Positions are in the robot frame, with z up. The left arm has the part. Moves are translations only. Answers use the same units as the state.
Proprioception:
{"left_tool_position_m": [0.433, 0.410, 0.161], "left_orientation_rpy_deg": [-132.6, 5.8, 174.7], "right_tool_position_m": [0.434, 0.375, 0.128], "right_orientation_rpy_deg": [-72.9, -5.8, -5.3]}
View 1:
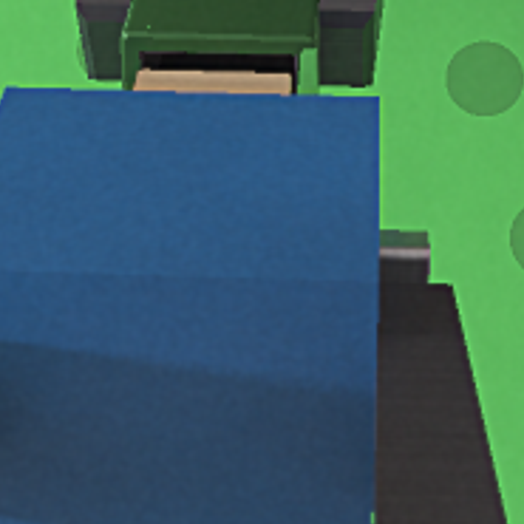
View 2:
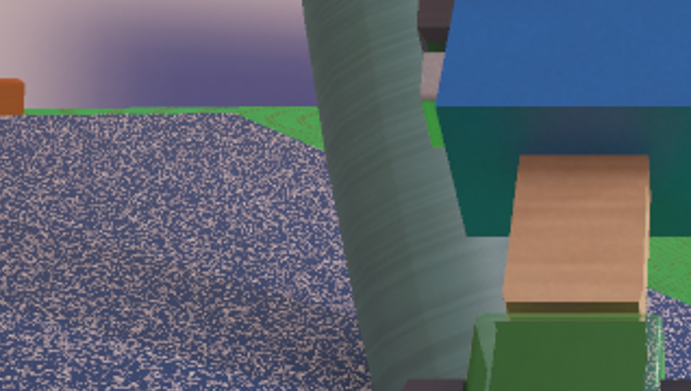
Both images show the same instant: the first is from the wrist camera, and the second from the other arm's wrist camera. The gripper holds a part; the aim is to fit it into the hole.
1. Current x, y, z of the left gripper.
[0.433, 0.410, 0.161]

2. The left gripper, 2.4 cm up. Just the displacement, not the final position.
[0.000, 0.000, 0.024]
